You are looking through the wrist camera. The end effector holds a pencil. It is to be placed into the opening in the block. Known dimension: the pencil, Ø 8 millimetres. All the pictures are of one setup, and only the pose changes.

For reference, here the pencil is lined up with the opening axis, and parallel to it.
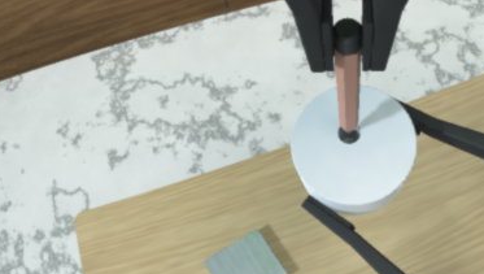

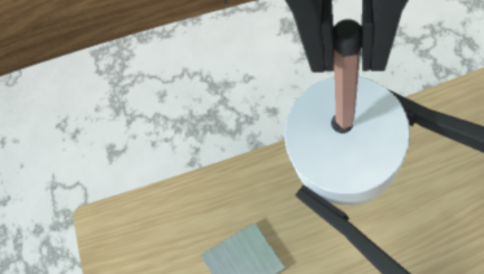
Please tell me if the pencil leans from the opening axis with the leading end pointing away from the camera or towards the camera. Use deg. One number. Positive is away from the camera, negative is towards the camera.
1

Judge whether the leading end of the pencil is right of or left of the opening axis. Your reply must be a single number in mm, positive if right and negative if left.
1.0

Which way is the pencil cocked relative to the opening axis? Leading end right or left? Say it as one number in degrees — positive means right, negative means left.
-1

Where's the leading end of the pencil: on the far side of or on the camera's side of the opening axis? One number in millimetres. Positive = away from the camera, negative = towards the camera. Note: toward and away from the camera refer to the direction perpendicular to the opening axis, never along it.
-2.8
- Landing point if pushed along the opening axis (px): (345, 128)

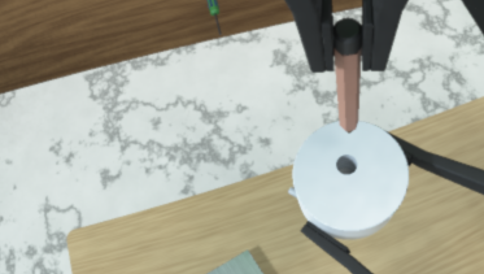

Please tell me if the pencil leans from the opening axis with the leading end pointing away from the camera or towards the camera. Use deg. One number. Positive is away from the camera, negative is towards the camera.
3

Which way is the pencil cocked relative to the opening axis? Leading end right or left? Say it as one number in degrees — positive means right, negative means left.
2

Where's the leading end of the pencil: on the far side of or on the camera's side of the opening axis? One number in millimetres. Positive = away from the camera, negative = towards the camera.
8.0
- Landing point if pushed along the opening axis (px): (347, 148)

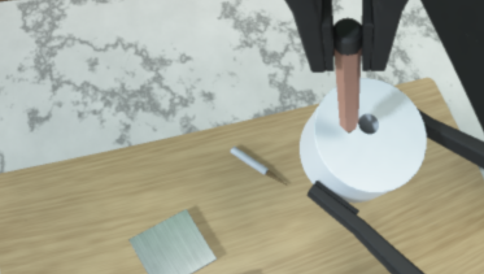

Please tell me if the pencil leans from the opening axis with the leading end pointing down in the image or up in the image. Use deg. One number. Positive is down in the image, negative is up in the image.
1

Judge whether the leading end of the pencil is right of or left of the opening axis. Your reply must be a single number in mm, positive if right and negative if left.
-10.9

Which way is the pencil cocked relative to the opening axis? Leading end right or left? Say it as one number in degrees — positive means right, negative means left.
17

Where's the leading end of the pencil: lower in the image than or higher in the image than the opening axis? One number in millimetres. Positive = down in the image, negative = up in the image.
7.0
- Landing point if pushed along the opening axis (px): (345, 136)

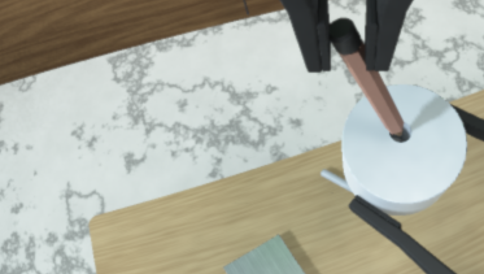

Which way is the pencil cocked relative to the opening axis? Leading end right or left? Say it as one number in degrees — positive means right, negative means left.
16

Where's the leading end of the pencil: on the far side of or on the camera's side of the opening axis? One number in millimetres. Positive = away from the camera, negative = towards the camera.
-2.3
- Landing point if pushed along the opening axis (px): (400, 136)

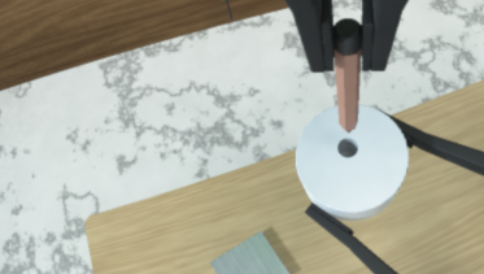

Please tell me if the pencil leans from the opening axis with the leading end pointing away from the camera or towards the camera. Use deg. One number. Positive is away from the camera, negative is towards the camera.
0

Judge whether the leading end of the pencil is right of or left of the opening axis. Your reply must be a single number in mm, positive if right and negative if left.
0.6

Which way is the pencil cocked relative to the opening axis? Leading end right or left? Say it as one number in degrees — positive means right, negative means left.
0

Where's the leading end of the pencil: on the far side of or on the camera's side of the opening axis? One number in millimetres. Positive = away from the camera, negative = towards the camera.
0.0
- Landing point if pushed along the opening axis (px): (349, 147)

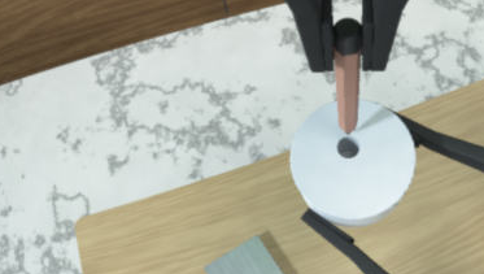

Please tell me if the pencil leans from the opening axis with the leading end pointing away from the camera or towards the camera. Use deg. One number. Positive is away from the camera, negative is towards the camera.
0

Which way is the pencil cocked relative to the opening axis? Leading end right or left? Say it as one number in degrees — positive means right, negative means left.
0

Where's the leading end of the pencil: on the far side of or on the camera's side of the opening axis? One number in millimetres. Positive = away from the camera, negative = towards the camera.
5.2
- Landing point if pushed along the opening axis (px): (348, 136)

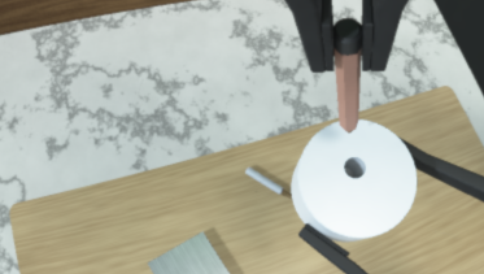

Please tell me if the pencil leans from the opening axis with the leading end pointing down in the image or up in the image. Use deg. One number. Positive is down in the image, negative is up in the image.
1

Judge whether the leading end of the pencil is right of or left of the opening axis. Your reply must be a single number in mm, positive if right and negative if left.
-4.8

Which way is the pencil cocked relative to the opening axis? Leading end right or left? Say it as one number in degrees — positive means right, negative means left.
13

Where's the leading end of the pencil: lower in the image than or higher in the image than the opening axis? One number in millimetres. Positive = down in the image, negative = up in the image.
-13.2
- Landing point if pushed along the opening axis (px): (344, 138)
